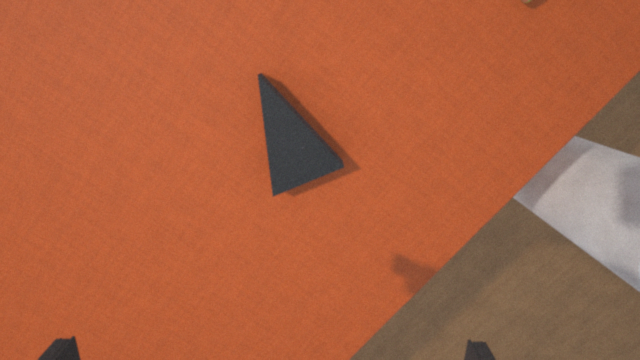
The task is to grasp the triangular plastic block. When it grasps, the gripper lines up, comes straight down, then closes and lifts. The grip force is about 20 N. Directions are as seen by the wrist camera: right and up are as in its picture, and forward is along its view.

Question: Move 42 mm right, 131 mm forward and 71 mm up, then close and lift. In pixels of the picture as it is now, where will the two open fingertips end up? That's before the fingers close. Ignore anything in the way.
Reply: (283, 141) and (449, 144)

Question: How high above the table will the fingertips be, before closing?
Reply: 4 mm

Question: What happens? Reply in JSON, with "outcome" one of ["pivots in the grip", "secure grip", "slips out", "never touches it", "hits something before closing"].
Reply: {"outcome": "hits something before closing"}

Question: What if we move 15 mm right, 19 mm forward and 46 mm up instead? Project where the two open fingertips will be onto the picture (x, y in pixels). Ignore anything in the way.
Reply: (165, 183) and (487, 188)

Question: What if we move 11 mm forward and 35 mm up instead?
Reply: (104, 221) and (449, 226)
